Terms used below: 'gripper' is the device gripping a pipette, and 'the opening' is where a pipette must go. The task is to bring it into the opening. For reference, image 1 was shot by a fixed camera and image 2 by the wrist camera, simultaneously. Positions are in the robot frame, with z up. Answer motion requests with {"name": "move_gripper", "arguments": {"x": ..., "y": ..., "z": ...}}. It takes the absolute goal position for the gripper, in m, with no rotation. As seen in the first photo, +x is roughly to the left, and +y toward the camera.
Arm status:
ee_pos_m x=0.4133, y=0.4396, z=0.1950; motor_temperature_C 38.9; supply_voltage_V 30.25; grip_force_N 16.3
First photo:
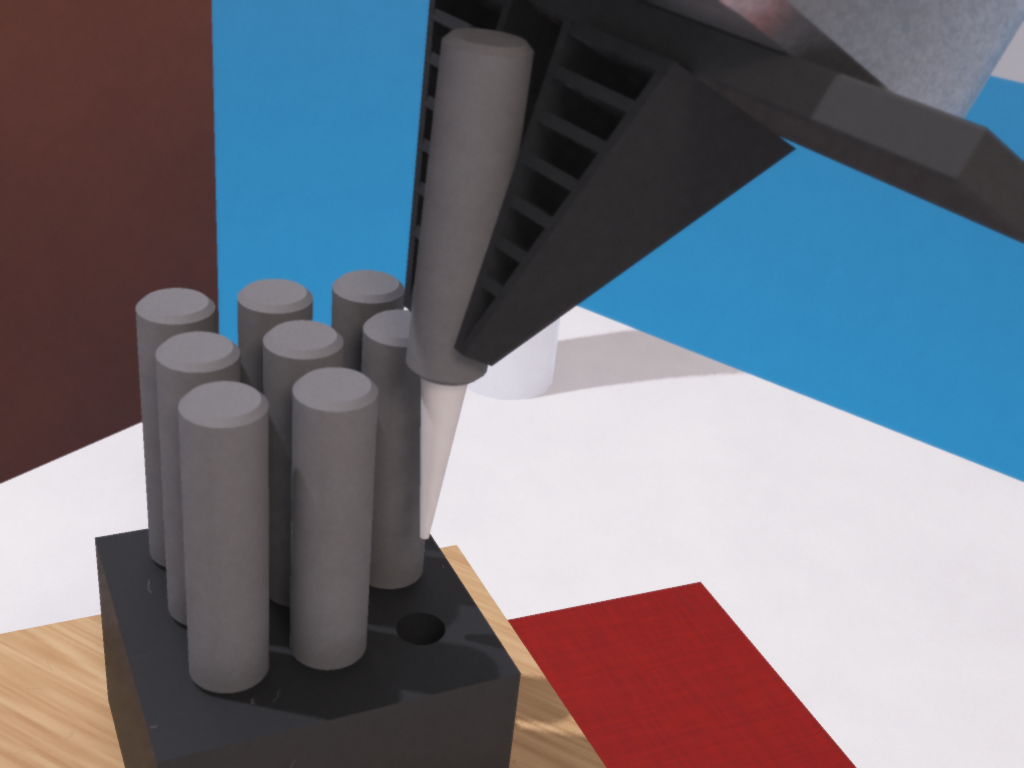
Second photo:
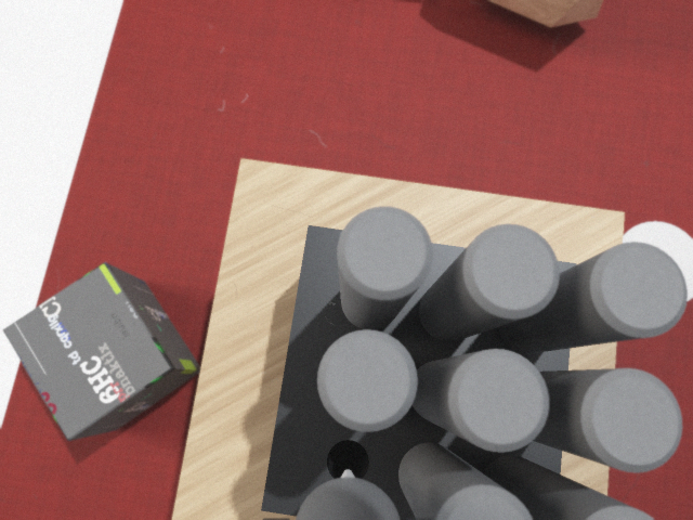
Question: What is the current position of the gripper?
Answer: x=0.4133, y=0.4396, z=0.1950
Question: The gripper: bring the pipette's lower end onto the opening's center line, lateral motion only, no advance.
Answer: {"name": "move_gripper", "arguments": {"x": 0.4128, "y": 0.4393, "z": 0.1950}}
